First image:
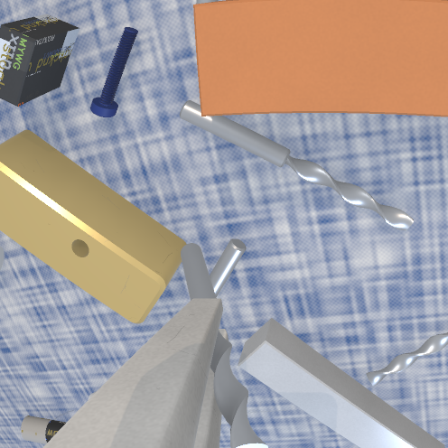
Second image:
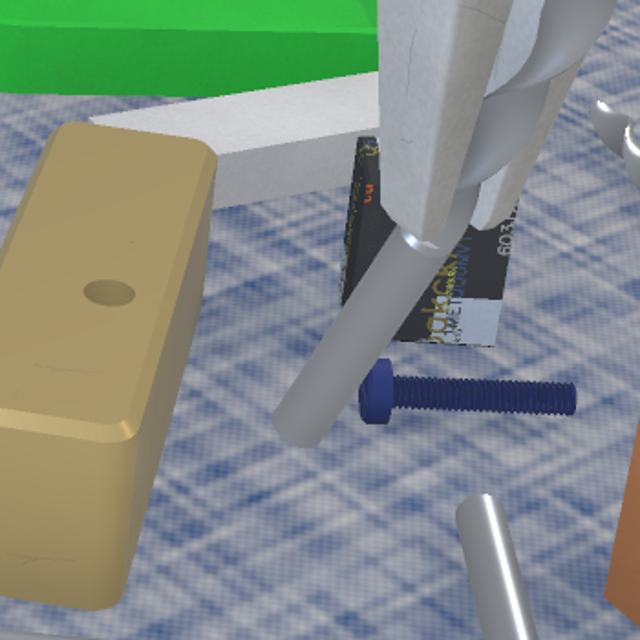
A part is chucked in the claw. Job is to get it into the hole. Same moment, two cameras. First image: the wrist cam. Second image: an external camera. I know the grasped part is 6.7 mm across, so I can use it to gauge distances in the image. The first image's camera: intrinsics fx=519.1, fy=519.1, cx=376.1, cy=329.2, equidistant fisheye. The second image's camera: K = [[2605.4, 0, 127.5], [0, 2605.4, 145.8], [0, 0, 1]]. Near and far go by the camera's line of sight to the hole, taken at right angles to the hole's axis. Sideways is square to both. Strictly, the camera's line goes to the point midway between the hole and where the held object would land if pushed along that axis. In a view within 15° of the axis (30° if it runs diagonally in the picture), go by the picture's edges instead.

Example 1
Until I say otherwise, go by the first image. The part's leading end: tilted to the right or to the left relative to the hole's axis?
left

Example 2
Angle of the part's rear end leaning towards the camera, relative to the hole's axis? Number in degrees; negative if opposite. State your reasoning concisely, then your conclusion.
Leading end at [190, 252]
50 mm back along its center line: [214, 338]
If it were straight, that would be at [130, 358]
The difference has a component of 53.2 px nearer to the camera
At about 3.14 px/mm, that's 53.2 / 3.14 = 16.9 mm
Its rear end leans asin(16.9 / 50) = 20° that way, so its leading end points further from the camera
So: 20
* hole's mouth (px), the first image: [80, 248]
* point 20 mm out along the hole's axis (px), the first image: [52, 280]
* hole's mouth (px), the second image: [109, 292]
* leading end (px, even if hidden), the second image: [296, 428]
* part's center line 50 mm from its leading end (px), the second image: [473, 165]
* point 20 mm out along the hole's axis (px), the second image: [120, 160]
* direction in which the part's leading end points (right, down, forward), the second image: [-0.34, 0.64, 0.69]
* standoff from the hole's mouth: 4.5 mm
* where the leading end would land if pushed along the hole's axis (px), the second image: [292, 459]
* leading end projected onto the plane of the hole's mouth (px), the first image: [195, 245]

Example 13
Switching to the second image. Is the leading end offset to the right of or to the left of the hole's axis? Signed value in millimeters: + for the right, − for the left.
25.4

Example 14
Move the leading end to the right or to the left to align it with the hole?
left
